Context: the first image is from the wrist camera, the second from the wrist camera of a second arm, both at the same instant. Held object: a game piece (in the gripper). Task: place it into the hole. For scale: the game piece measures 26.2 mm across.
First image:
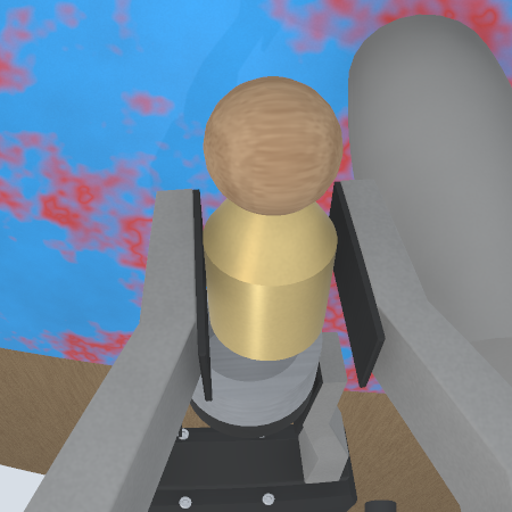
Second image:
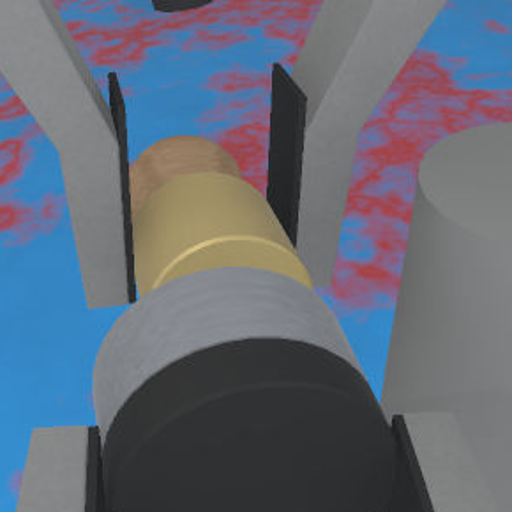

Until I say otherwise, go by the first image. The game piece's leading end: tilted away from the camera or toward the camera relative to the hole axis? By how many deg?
Toward, 3°
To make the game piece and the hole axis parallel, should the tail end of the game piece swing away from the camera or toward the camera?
Toward
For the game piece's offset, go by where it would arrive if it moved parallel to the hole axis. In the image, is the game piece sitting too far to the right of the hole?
Yes
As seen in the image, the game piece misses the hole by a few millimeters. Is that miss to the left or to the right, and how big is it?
To the right, 4.1 mm
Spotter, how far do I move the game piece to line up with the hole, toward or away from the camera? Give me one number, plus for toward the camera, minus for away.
-1.8 mm
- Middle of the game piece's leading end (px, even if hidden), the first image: (267, 313)
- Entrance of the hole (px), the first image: (249, 334)
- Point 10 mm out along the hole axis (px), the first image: (249, 311)
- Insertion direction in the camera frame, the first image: [0.01, 0.66, 0.75]
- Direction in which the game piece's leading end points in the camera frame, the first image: [0.01, 0.70, 0.72]
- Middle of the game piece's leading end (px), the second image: (231, 313)
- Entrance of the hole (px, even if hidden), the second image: (221, 376)
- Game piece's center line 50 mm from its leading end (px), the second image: (181, 185)
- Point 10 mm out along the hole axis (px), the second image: (208, 335)
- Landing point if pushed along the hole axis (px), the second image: (248, 360)
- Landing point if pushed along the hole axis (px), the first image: (265, 341)
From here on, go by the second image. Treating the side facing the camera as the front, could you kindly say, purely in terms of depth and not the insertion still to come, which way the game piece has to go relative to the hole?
Toward the back
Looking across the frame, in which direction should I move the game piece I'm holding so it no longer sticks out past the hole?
To the left.
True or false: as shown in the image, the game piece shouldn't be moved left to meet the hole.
False
